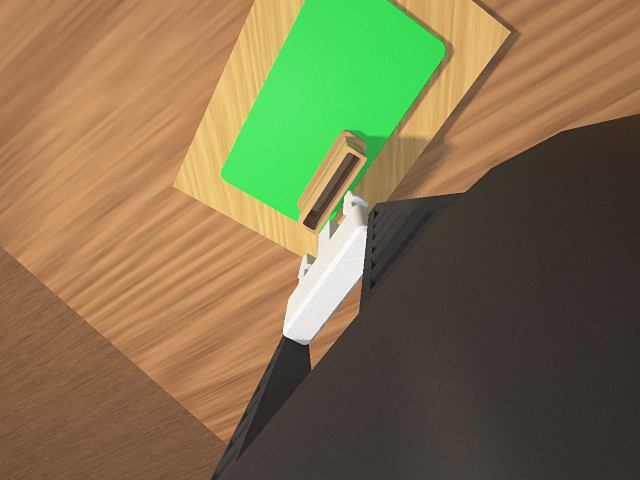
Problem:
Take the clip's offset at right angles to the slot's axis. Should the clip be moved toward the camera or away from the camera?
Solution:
toward the camera
